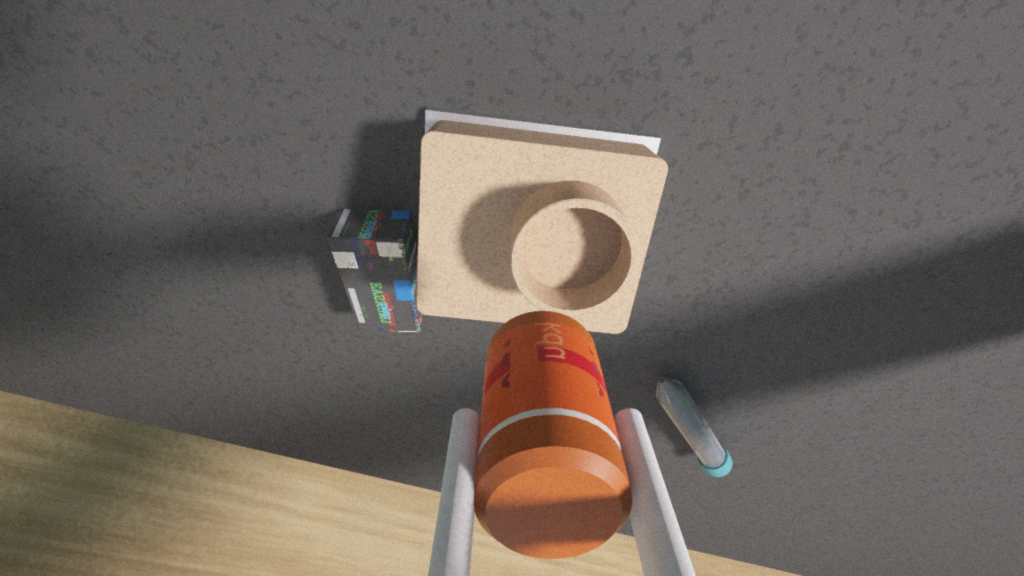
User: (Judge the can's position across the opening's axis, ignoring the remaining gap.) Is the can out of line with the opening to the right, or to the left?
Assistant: left
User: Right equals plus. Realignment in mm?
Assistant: 13 mm
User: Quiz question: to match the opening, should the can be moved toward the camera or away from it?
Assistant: Toward it
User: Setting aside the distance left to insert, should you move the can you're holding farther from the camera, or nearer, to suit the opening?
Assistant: Nearer
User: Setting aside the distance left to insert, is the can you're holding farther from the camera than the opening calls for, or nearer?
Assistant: Farther
